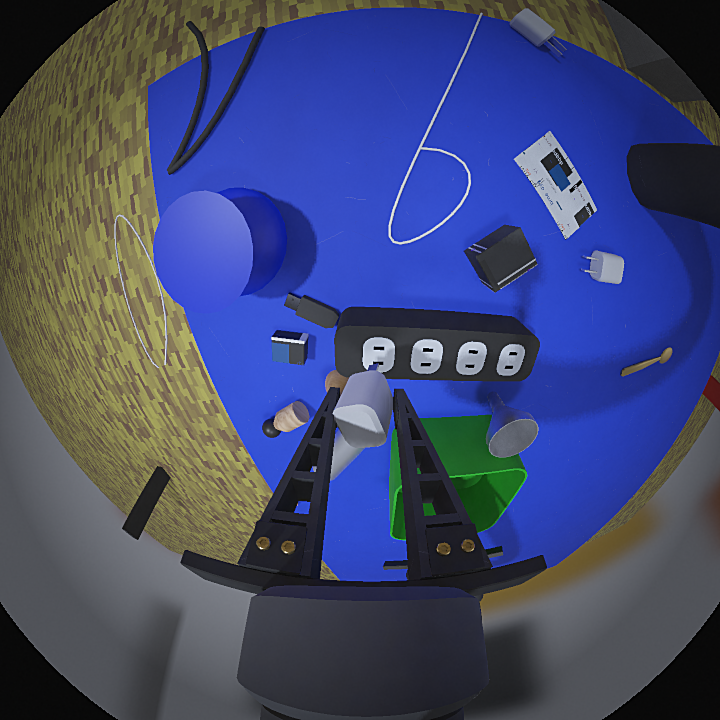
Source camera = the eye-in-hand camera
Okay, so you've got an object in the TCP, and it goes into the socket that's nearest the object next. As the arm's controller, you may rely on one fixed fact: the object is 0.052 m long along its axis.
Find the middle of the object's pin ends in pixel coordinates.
x=377, y=373

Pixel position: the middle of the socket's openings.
x=378, y=355

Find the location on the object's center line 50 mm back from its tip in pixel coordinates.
x=359, y=427

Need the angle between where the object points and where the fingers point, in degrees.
12°

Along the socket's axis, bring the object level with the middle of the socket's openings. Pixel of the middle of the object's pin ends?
x=377, y=350

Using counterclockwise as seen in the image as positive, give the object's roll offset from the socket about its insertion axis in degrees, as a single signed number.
22

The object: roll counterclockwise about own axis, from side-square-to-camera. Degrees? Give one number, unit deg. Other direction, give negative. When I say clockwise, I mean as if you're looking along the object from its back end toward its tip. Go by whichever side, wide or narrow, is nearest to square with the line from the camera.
35

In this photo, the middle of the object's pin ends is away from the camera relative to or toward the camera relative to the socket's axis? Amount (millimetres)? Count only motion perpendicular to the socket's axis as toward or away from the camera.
toward, 4.8 mm

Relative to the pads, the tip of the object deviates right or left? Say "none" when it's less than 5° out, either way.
right

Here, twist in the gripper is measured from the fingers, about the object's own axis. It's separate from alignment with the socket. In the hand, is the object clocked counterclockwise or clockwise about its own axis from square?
counterclockwise

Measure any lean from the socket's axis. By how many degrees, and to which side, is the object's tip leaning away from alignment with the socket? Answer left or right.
11 degrees, right

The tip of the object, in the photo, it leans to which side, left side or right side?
right

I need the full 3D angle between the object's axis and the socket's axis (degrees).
11°
